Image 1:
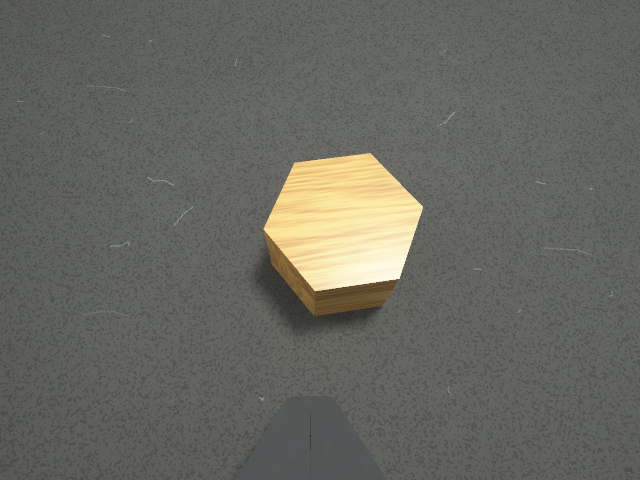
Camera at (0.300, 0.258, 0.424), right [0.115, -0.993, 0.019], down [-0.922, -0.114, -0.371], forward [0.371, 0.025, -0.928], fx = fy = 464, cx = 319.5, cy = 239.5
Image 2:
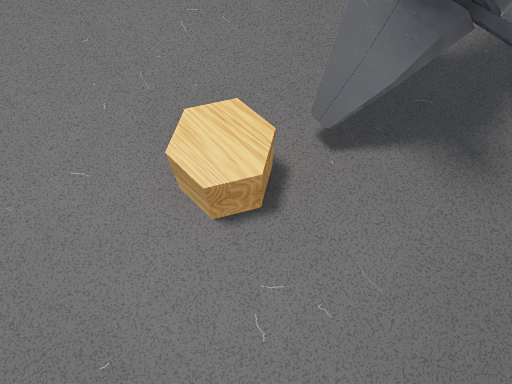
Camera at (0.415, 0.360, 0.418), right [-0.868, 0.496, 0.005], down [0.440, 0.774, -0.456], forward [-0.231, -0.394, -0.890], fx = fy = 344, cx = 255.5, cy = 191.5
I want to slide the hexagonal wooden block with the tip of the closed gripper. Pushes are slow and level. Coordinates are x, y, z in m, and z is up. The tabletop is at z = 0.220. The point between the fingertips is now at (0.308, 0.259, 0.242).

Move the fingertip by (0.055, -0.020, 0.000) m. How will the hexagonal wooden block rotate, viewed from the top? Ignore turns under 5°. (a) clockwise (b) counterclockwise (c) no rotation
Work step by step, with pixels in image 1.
The push goes from (310, 400) to (374, 266).
In image 1, it goes mostly up.
The center of mass is at (341, 238).
The push's line passes right of the center of mass.
Pushing up, right of the center of mass, turns it counterclockwise.
Answer: b

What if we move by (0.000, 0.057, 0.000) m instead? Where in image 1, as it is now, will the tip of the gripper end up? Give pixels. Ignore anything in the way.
(160, 381)
